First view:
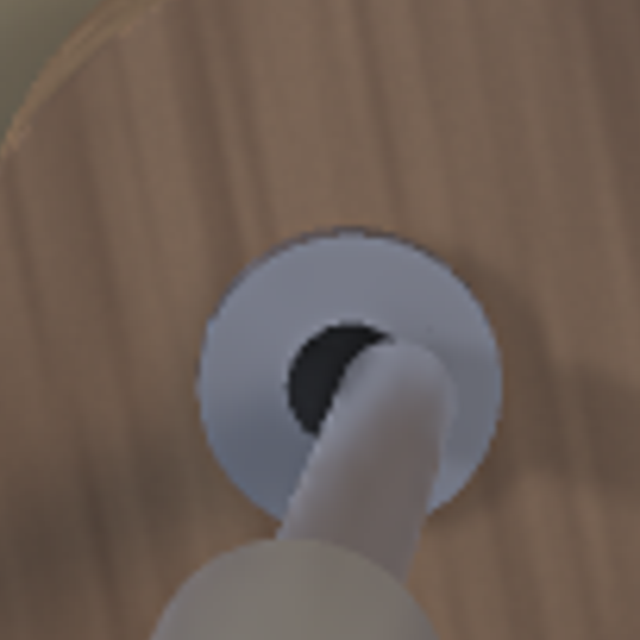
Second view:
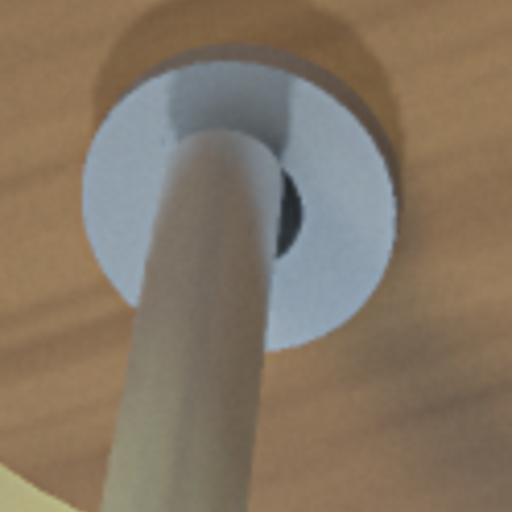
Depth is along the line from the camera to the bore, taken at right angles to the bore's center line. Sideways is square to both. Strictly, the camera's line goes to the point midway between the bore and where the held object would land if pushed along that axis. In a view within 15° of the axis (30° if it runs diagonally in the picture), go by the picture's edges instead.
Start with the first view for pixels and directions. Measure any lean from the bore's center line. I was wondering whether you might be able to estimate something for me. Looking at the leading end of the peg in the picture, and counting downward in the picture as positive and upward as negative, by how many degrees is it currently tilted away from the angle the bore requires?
-3.6°
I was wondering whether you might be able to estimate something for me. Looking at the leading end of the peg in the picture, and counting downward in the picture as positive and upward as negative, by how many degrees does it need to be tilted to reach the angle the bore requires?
+3.6°
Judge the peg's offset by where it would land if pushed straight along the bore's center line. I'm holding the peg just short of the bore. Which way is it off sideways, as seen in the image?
Right.
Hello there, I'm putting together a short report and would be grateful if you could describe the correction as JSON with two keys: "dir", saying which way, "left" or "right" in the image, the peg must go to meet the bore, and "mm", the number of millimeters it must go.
{"dir": "left", "mm": 3}
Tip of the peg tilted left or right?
Right
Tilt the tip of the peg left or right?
Left
